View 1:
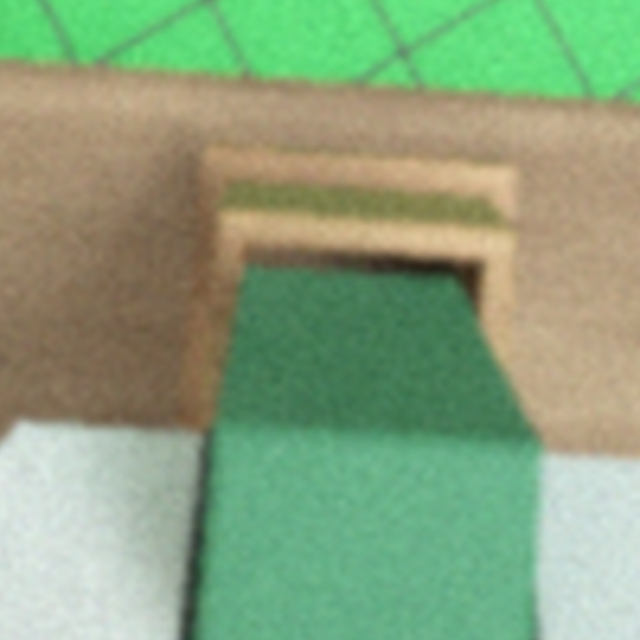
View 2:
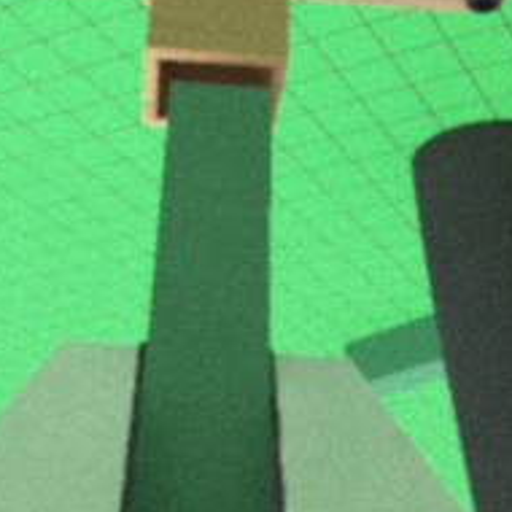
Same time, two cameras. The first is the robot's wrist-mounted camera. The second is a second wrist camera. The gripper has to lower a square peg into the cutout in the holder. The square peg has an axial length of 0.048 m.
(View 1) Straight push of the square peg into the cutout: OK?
Not yet. Move the square peg 1 mm to the right. Then push it straight in.
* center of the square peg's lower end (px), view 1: [342, 386]
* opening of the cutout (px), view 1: [355, 380]
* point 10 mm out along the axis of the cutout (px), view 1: [359, 412]
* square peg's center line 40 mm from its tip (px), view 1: [360, 560]
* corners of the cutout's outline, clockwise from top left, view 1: [245, 244], [483, 260], [467, 519], [223, 504]
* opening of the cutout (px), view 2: [212, 94]
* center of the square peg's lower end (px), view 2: [218, 109]
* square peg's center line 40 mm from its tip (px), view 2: [199, 457]
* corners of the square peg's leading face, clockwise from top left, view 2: [170, 79], [272, 86], [261, 137], [167, 131]
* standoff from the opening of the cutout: 2 mm
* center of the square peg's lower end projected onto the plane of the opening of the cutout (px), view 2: [218, 95]
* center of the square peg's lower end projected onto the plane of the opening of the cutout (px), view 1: [341, 380]
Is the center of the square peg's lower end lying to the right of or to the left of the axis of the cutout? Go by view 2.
right
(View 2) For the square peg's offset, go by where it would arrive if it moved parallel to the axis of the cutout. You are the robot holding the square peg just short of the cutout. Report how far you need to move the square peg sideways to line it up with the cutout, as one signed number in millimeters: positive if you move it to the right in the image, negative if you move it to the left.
-1 mm
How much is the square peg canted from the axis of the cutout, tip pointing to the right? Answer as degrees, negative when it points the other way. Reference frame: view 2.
0
